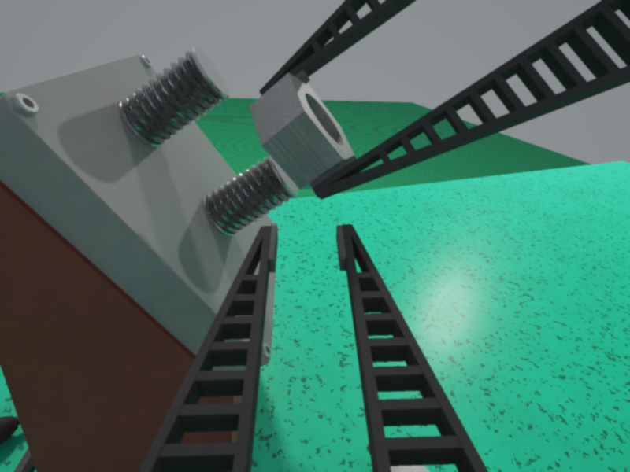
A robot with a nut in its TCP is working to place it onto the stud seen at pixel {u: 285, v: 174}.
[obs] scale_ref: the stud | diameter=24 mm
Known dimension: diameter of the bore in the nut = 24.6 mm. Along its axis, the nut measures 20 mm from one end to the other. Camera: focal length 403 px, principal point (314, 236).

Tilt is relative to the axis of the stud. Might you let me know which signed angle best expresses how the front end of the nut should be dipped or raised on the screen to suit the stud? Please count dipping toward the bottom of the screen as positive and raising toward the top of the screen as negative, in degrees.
-5°
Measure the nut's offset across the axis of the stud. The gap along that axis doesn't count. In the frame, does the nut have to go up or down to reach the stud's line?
It has to go down in the frame.
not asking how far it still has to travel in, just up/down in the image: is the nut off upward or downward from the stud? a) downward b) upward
b
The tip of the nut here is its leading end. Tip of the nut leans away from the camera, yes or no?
Yes
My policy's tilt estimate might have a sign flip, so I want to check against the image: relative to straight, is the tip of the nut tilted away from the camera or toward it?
The tip is tilted away from the camera.
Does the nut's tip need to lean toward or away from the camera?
It needs to lean toward the camera.
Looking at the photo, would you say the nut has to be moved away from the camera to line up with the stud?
Yes
